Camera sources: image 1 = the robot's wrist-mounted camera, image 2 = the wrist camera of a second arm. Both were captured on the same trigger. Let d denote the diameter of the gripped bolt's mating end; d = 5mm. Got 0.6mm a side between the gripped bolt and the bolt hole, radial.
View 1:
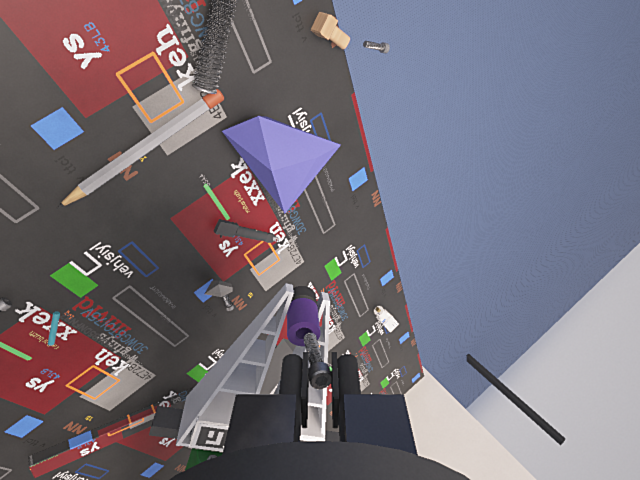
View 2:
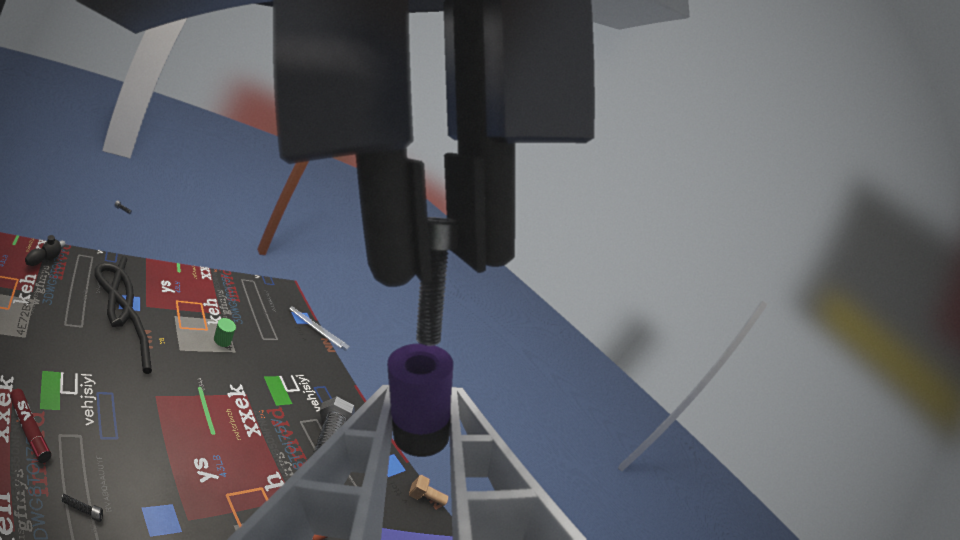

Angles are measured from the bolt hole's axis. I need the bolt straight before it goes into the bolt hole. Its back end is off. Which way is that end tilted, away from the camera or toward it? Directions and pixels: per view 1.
Toward the camera.

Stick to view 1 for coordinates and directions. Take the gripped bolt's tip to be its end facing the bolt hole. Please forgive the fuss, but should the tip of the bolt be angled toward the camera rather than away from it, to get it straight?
Yes

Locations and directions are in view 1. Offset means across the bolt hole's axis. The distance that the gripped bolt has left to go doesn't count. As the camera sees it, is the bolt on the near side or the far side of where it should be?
the near side

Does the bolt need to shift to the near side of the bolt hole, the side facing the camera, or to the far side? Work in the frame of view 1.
far

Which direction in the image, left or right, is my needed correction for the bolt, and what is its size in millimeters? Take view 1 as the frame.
Left, 2 mm

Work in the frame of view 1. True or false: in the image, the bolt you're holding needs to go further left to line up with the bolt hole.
True

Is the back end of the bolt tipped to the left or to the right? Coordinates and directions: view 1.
right

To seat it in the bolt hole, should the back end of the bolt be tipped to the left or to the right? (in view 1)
left
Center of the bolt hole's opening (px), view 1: (303, 334)
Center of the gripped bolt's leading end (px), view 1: (309, 338)
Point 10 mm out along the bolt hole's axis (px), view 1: (305, 354)
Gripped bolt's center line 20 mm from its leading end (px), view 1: (319, 373)
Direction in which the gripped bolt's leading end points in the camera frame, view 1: [-0.18, -0.38, 0.91]
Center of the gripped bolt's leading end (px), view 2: (428, 340)
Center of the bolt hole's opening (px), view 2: (420, 362)
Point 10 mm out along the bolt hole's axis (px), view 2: (420, 319)
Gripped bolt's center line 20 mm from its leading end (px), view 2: (436, 238)
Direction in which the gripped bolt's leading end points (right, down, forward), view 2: [-0.10, 0.96, 0.24]
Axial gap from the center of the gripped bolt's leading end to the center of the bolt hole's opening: 4 mm
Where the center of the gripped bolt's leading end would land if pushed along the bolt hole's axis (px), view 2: (428, 355)
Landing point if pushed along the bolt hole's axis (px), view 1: (309, 331)

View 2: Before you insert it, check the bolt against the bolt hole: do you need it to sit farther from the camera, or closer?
Closer

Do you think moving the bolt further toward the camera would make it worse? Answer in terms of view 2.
No

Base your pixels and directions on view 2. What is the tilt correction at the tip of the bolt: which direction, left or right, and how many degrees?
Right, 3°

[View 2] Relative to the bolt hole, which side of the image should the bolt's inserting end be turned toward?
Right
